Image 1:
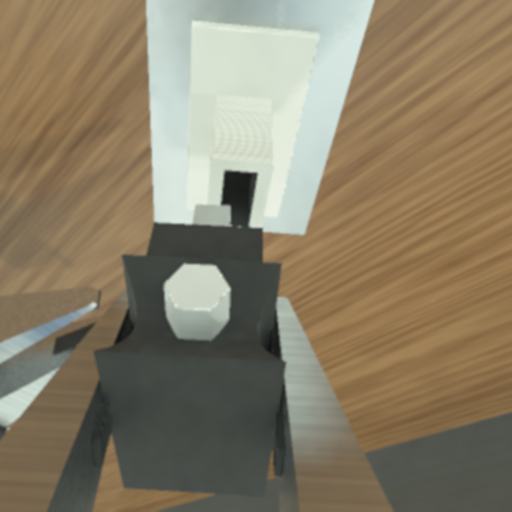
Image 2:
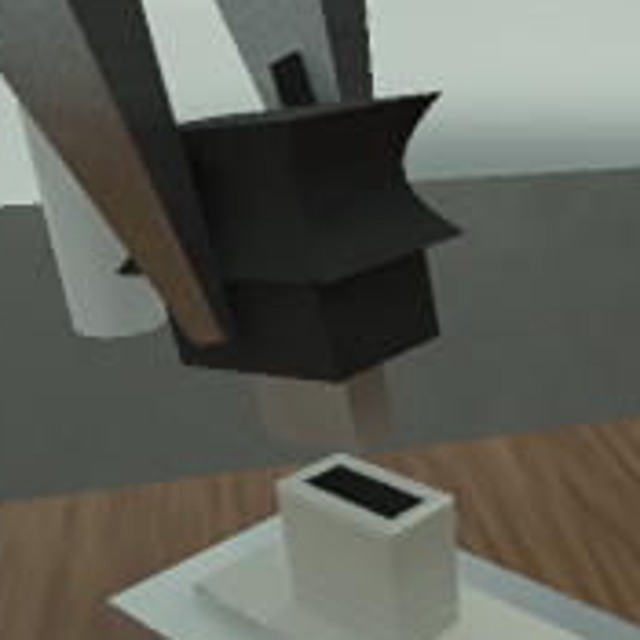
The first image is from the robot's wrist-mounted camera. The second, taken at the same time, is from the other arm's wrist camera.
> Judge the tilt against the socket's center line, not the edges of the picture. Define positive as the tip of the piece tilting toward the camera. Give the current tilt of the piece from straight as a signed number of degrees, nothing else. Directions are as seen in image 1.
-8
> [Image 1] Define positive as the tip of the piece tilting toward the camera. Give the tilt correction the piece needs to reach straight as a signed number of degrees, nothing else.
8
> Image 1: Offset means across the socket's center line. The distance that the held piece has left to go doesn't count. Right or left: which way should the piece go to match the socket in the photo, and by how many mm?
Right, 6.2 mm
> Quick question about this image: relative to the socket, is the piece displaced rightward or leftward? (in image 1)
It's displaced leftward.
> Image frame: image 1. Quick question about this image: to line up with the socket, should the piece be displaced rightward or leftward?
It should be displaced rightward.
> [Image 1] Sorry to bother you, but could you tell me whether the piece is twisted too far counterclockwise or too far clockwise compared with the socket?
Counterclockwise
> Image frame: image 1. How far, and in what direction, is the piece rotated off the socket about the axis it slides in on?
3 degrees counterclockwise
